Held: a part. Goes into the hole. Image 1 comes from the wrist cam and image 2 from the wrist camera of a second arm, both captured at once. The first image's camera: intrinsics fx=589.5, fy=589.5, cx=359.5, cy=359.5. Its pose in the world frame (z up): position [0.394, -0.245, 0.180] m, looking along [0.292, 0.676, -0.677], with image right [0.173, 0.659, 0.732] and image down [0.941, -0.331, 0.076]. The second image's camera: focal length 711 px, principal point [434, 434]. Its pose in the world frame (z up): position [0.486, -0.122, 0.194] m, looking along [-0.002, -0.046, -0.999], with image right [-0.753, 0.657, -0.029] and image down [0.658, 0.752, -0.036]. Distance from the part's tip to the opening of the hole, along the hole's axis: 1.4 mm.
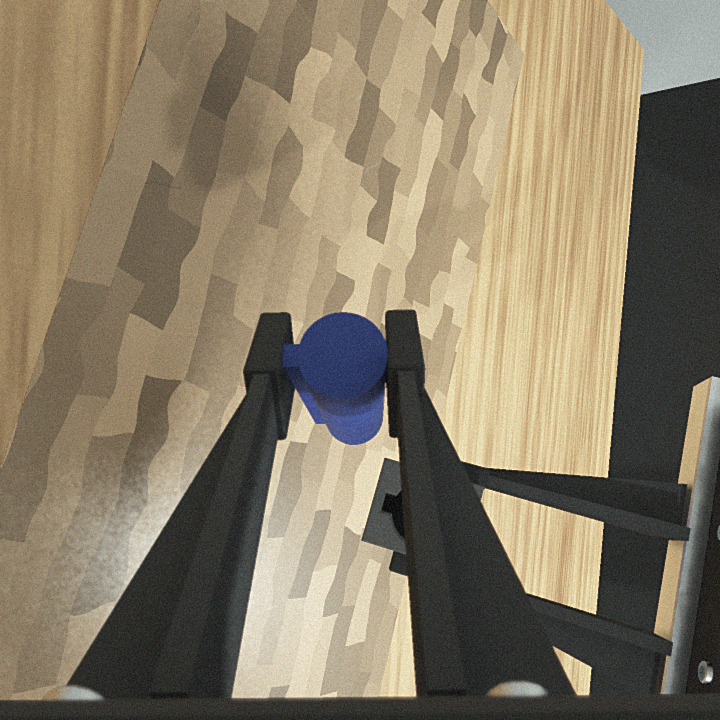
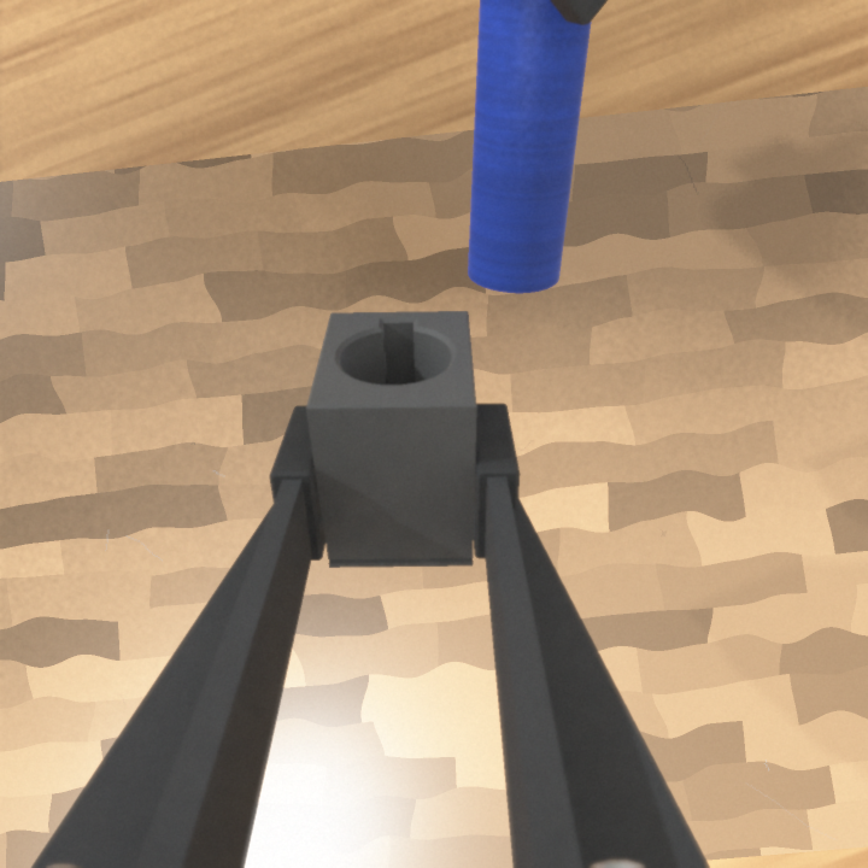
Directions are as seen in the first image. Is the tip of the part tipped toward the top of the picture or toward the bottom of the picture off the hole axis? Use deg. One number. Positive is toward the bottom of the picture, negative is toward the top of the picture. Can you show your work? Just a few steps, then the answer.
Tip at [354, 415]
50 mm back along its center line: [345, 369]
If it were straight, that would be at [345, 376]
The difference has a component of 7.6 px toward the top of the picture
At about 4.98 px/mm, that's 7.6 / 4.98 = 1.5 mm
Its tail end leans asin(1.5 / 50) = 2° that way, so its tip points toward the bottom of the picture
Answer: 2
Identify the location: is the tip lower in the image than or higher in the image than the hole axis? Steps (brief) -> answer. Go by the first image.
Tip at [354, 415], hole at [423, 513]
Gap along the axis ≈ 1.4 mm
Pushed straight in, it lands at [354, 416]
Its miss has a component of 96.8 px toward the top of the picture
Scale that way ≈ 3.7 px/mm
Offset = 96.8 / 3.7 = 26.2 mm
Answer: higher
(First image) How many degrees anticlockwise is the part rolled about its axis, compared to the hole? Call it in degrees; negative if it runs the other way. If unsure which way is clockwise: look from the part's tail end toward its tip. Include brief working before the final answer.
Across its tip, its midline runs from [320, 416] to [387, 415]
Matched to the hole, that would run from [321, 406] to [386, 425]
So it's rolled about 17° anticlockwise
Answer: 17
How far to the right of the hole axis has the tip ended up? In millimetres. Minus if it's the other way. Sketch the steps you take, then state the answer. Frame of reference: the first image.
Tip at [354, 415], hole at [423, 513]
Gap along the axis ≈ 1.4 mm
Pushed straight in, it lands at [354, 416]
Its miss has a component of 68.0 px to the left
Scale that way ≈ 3.65 px/mm
Offset = 68.0 / 3.65 = 18.6 mm
Answer: -18.6
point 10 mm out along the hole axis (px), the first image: [426, 513]
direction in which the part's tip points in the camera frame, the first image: [0.02, 0.27, 0.96]
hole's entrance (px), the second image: [395, 352]
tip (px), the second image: [513, 274]
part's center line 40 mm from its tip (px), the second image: [535, 12]
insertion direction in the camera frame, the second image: [0.02, 0.81, 0.59]
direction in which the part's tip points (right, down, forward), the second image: [-0.01, 0.81, 0.58]
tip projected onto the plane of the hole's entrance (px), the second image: [513, 281]
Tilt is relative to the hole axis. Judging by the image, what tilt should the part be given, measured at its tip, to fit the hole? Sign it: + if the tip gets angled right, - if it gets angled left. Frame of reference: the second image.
2°
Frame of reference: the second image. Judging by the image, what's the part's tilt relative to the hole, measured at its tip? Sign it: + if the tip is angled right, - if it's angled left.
-2°
